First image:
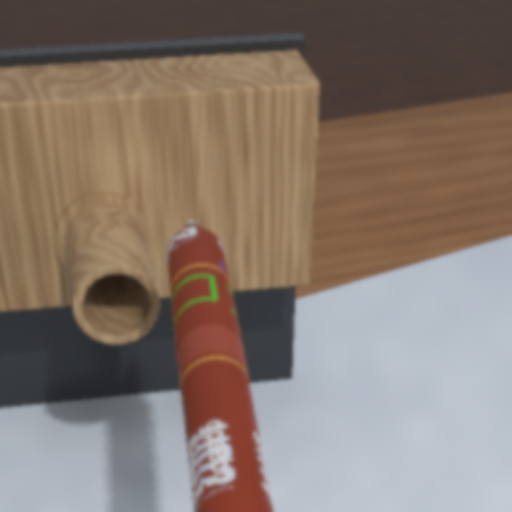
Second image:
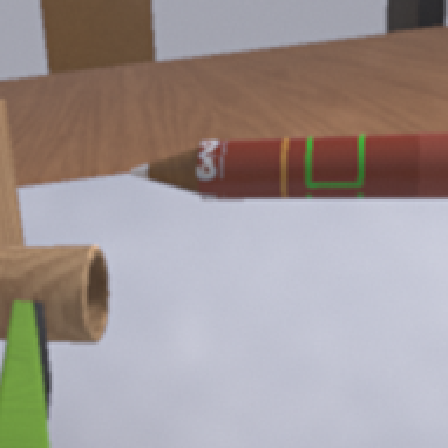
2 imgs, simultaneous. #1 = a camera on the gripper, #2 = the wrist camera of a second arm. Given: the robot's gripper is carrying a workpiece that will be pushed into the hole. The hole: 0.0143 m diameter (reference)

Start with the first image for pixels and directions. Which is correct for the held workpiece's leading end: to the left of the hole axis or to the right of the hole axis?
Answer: Right
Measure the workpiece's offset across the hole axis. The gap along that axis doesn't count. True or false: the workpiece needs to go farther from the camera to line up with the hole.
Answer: True
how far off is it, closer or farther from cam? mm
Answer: closer, 15.8 mm
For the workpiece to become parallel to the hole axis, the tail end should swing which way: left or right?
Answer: Right
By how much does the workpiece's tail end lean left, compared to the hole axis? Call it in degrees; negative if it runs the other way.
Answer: +5
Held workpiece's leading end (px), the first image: x=190, y=222
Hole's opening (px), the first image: x=116, y=306
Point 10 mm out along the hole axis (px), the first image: x=121, y=330
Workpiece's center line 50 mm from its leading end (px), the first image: x=211, y=359
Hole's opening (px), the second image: x=98, y=294
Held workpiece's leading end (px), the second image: x=131, y=172
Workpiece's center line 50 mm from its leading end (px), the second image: x=428, y=166
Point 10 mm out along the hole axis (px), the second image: x=152, y=294
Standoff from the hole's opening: 4.7 mm
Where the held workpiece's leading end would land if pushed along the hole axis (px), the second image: x=107, y=173
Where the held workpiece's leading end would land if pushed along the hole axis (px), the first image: x=187, y=212
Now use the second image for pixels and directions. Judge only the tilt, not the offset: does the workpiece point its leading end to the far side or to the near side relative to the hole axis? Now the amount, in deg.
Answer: Far side, 4°
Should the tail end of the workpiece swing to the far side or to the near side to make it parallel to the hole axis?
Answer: Far side
